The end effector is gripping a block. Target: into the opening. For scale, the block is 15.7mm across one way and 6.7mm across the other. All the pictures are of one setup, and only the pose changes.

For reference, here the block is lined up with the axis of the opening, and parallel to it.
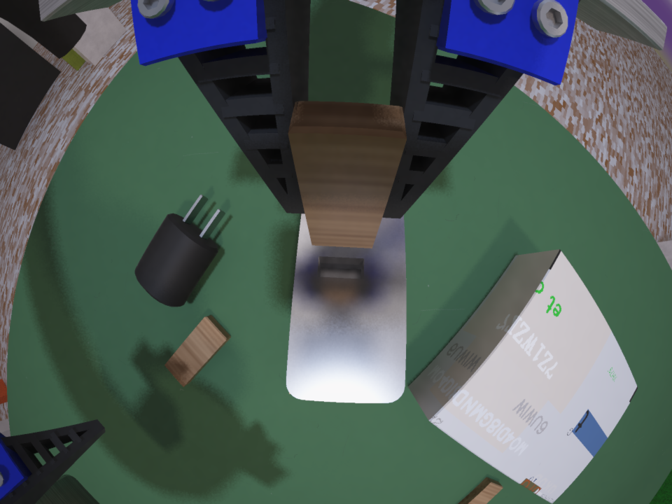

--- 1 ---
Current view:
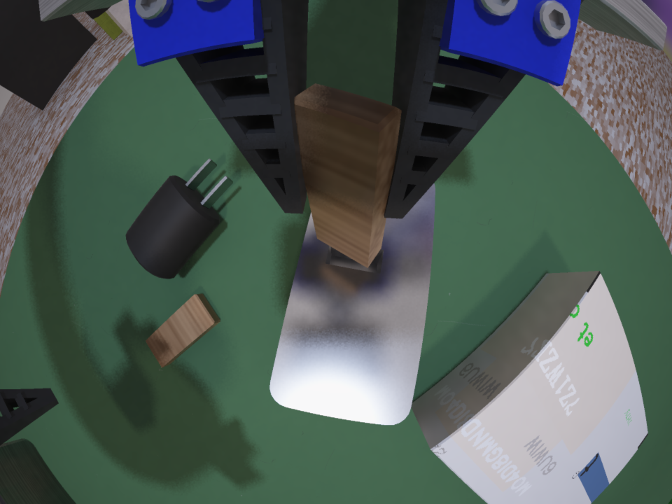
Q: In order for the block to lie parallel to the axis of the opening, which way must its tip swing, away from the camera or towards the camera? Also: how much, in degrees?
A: 8 degrees away
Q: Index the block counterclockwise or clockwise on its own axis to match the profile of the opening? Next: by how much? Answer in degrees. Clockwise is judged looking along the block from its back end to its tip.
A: 23 degrees counterclockwise
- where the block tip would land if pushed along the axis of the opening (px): (347, 259)
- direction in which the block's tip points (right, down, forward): [0.05, 0.48, 0.88]
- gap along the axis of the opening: 12.1 mm

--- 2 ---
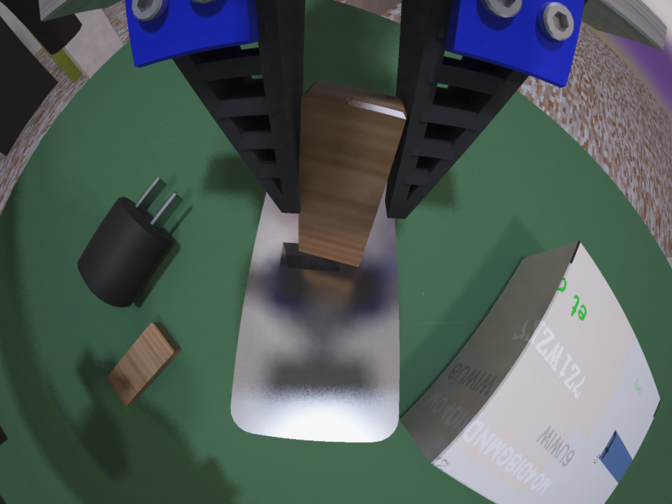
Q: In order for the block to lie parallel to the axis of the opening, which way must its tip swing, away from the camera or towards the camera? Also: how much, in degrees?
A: 7 degrees away
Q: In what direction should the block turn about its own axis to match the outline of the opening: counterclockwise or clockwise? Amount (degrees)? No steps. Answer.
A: 12 degrees counterclockwise
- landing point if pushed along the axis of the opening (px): (330, 258)
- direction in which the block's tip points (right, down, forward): [-0.11, 0.56, 0.82]
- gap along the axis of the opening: 5.0 mm

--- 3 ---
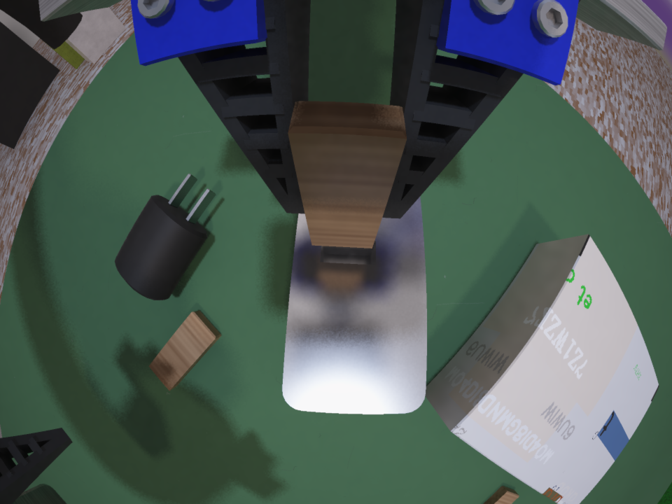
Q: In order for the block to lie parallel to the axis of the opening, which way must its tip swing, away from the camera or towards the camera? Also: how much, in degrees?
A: 0 degrees
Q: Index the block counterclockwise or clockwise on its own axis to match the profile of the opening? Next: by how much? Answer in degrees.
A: 0 degrees
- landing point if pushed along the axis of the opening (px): (341, 251)
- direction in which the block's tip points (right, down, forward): [-0.01, 0.35, 0.94]
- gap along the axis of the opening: 11.6 mm

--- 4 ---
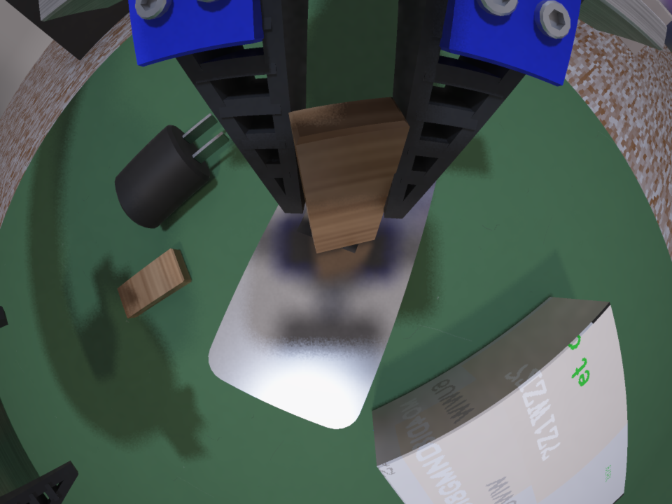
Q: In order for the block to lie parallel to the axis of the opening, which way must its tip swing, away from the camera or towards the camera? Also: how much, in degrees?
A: 1 degree away
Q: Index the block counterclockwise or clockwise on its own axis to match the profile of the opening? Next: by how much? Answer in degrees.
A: 36 degrees clockwise
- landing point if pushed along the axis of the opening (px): (342, 236)
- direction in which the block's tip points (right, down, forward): [-0.01, 0.35, 0.94]
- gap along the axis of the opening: 0.3 mm

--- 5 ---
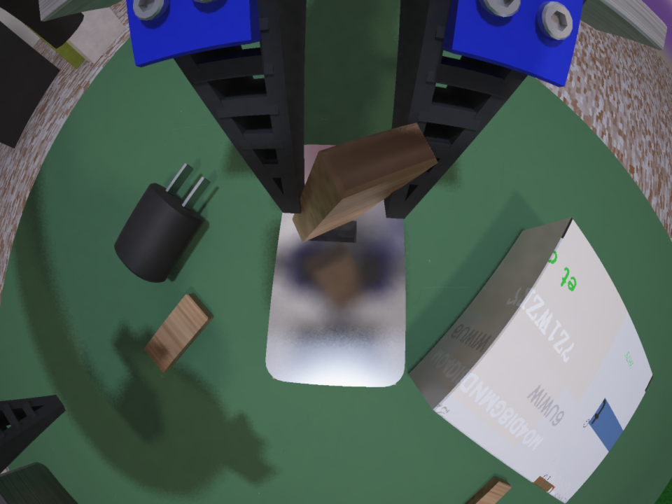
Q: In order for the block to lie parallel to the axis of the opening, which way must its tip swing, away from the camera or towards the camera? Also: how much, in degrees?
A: 16 degrees towards
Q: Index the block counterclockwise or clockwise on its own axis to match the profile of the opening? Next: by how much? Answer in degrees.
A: 31 degrees clockwise
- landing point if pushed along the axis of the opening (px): (325, 241)
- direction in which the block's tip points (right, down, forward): [-0.24, 0.10, 0.97]
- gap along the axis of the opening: 15.2 mm

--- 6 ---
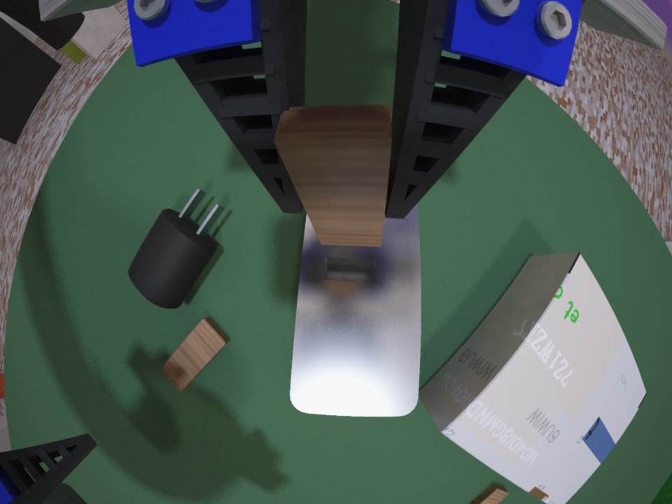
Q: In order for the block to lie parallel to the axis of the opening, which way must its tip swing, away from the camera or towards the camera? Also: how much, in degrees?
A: 1 degree towards
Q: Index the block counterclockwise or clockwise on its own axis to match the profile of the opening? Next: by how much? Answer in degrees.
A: 1 degree counterclockwise
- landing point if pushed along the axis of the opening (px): (348, 258)
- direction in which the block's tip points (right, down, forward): [0.10, 0.33, 0.94]
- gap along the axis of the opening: 20.7 mm
